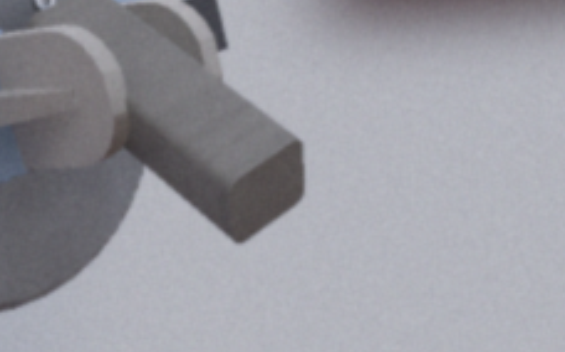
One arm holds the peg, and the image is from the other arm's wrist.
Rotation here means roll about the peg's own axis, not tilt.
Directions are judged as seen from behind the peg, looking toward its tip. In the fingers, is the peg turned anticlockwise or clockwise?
clockwise
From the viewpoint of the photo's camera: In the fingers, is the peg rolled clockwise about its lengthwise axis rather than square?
no
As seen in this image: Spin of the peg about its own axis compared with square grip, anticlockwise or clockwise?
anticlockwise
